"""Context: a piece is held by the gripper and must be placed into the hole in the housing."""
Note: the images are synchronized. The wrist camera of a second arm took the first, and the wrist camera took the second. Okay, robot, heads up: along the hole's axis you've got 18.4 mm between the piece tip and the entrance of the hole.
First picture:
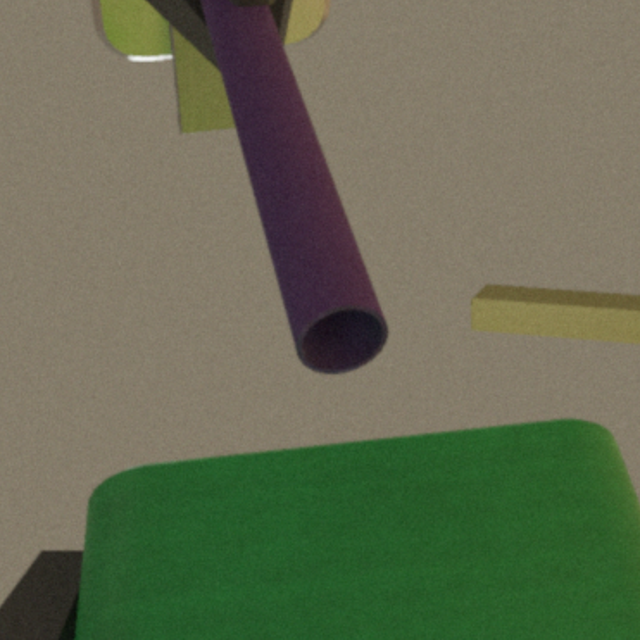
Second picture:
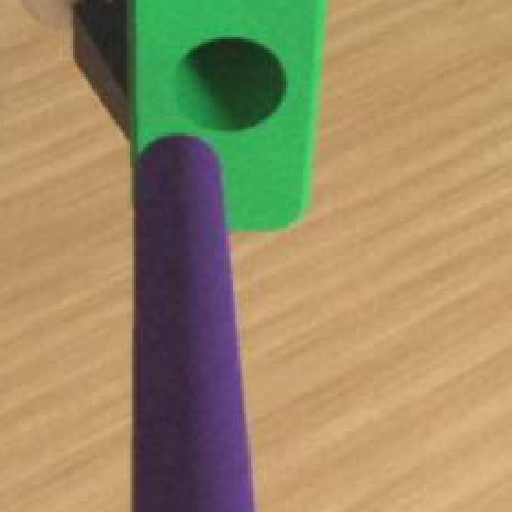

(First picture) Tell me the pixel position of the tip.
(342, 340)
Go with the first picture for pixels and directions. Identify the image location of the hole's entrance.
(357, 516)
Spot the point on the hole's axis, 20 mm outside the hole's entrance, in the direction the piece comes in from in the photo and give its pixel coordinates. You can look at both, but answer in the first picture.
(337, 373)
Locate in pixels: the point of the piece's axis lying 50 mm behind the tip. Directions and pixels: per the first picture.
(267, 106)
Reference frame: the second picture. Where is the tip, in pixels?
(177, 171)
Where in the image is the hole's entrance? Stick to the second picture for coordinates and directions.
(229, 85)
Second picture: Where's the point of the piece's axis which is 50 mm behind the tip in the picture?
(189, 444)
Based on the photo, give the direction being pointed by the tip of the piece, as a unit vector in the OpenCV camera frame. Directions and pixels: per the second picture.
[-0.03, -0.51, 0.86]
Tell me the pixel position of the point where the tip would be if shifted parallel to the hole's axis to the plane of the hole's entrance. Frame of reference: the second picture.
(176, 88)
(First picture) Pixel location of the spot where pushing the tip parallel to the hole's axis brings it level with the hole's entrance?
(362, 473)
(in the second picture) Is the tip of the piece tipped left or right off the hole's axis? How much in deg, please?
Left, 1°
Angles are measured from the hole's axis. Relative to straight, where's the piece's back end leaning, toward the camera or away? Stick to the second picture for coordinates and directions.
It's leaning toward the camera.
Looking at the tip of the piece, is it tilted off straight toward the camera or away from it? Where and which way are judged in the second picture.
Away
